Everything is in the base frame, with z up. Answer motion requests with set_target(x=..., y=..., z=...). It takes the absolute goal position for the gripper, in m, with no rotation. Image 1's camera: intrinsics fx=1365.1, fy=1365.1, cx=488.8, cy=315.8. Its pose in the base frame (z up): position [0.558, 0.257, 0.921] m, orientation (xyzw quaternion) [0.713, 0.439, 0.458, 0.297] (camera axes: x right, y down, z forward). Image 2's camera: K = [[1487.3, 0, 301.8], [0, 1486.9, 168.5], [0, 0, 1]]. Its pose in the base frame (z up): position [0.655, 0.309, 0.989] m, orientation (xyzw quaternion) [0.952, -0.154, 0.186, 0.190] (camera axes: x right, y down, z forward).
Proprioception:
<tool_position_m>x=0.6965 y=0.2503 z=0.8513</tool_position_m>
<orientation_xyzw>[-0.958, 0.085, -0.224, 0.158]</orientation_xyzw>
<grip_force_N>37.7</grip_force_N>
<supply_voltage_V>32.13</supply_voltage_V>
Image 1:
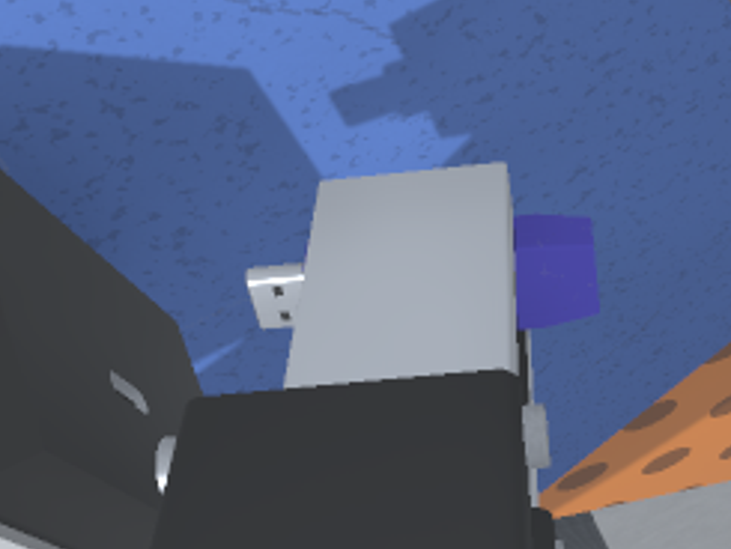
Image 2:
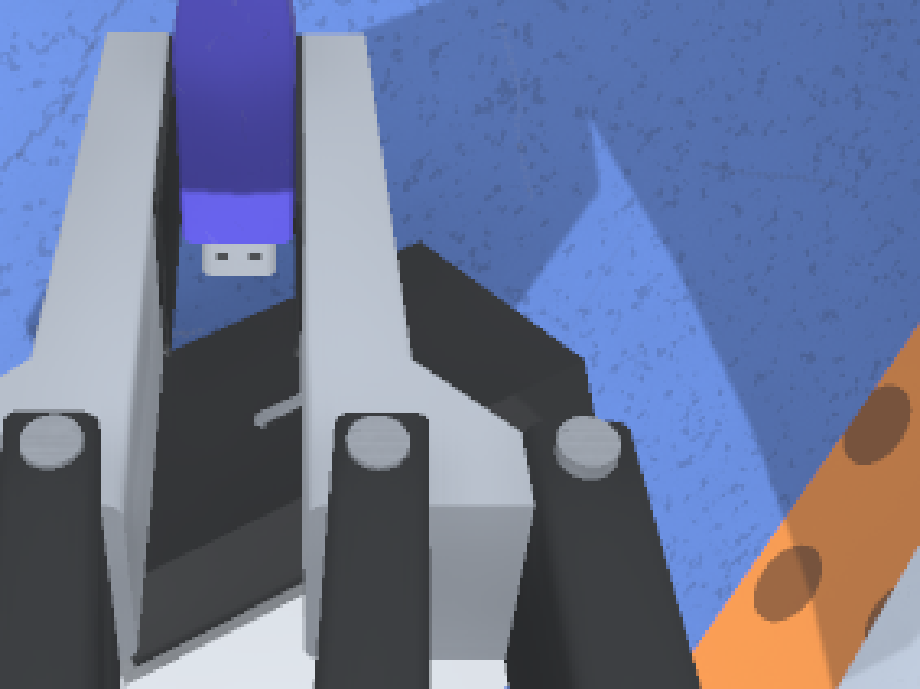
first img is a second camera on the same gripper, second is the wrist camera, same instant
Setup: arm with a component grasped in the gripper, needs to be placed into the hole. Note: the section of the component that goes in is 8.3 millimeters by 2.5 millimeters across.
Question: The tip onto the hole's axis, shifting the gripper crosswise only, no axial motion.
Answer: set_target(x=0.6968, y=0.2503, z=0.8549)
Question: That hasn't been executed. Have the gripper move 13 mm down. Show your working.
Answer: Now at x=0.6965 y=0.2503 z=0.8513
Move by x=0.0000 y=0.0000 z=-0.0130
x: 0.6965 + 0.0000 = 0.6965
y: 0.2503 + 0.0000 = 0.2503
z: 0.8513 - 0.0130 = 0.8383
Answer: set_target(x=0.6965, y=0.2503, z=0.8383)
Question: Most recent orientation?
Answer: [-0.958, 0.085, -0.224, 0.158]
